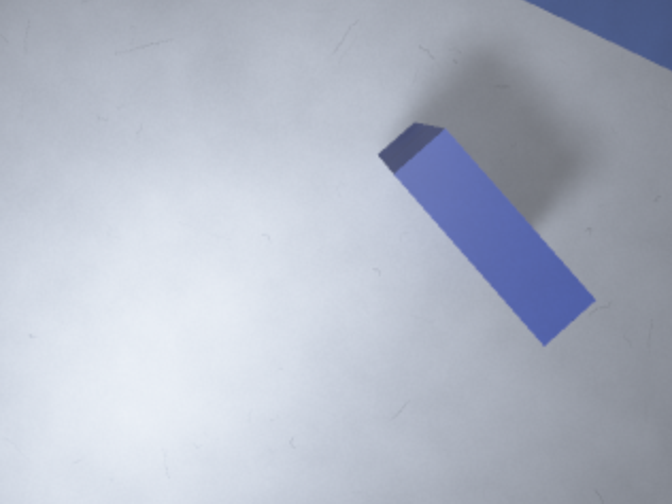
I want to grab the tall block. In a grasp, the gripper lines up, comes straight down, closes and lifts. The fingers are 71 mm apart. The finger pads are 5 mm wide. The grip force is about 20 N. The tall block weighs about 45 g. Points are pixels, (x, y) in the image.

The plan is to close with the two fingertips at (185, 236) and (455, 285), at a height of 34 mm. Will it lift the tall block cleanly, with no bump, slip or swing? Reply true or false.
false
